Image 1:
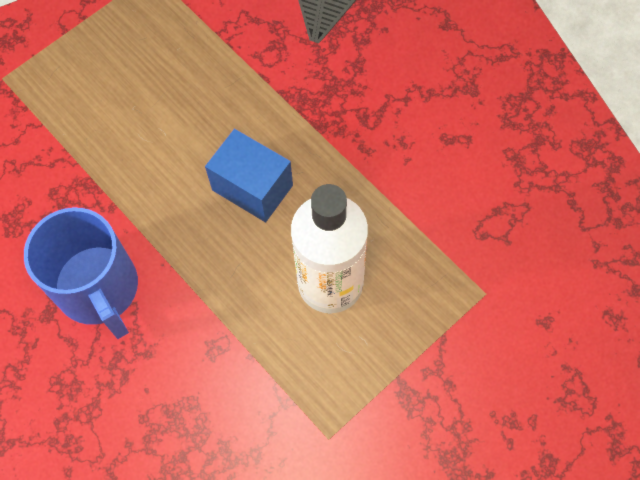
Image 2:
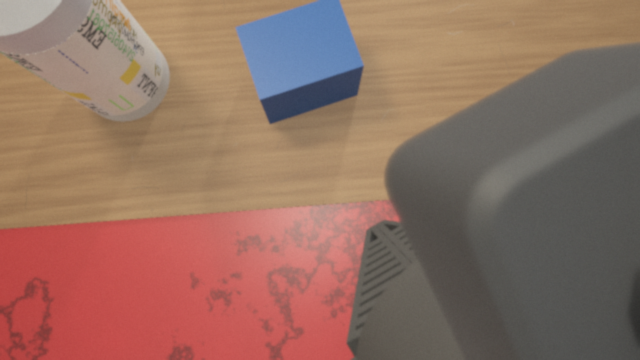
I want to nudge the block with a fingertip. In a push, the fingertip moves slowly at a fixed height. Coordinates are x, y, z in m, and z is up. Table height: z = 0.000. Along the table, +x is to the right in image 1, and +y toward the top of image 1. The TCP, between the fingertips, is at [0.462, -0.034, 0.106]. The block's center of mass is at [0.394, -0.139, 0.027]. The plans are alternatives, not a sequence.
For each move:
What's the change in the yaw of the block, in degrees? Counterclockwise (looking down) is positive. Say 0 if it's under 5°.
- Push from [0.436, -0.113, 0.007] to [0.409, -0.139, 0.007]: -15
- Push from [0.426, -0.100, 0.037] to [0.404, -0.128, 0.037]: 0
